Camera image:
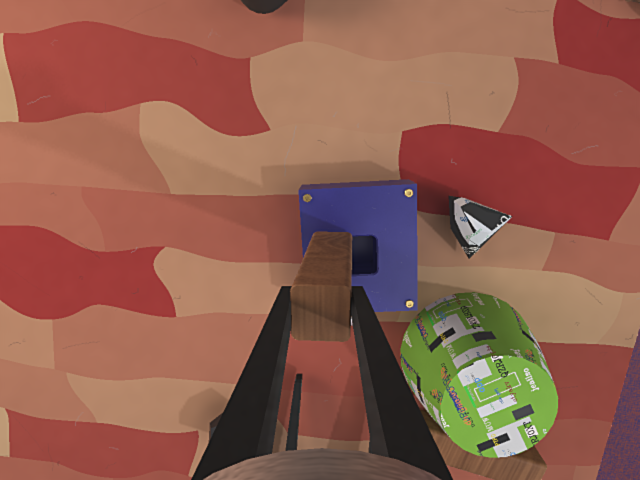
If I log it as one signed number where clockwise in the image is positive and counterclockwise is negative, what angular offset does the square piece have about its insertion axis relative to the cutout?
3°

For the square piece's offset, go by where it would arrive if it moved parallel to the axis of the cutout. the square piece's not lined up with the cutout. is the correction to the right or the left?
to the right

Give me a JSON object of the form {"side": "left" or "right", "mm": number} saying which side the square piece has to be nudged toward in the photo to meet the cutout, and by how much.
{"side": "right", "mm": 16.1}

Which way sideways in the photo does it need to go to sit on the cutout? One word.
right

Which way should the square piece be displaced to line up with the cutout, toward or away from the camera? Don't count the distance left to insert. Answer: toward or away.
away

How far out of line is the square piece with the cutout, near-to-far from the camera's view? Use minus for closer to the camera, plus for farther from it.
-6.0 mm

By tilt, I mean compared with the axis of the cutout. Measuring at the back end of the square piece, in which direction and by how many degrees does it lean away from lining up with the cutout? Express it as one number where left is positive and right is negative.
+3°

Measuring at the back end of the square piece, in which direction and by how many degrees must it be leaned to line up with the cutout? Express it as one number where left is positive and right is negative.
-3°

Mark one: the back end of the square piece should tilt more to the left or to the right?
right
